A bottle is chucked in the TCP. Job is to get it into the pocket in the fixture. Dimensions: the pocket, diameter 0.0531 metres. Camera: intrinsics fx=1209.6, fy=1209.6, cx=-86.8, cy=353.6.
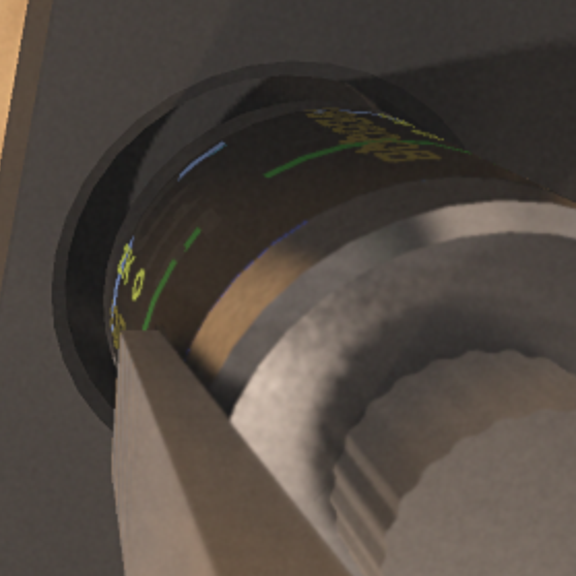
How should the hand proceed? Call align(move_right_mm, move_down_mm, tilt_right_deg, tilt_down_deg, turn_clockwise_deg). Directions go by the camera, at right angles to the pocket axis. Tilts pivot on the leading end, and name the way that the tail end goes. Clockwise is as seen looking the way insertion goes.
align(-1.7, 0.4, 0, 0, 0)

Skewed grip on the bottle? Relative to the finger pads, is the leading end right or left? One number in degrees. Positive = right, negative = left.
0

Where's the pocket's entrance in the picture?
(271, 285)

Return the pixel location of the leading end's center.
(289, 287)

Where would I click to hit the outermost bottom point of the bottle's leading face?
(271, 444)

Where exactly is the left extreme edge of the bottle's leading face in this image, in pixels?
(117, 287)

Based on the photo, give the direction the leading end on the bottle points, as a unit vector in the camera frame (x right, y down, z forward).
[0.00, -0.36, 0.93]

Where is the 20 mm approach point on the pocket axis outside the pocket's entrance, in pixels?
(319, 339)

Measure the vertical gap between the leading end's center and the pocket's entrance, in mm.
2.1

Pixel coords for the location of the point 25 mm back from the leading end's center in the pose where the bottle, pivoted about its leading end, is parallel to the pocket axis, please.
(356, 359)

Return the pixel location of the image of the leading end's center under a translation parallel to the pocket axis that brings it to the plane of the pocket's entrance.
(285, 282)

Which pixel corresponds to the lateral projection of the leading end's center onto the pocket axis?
(276, 290)
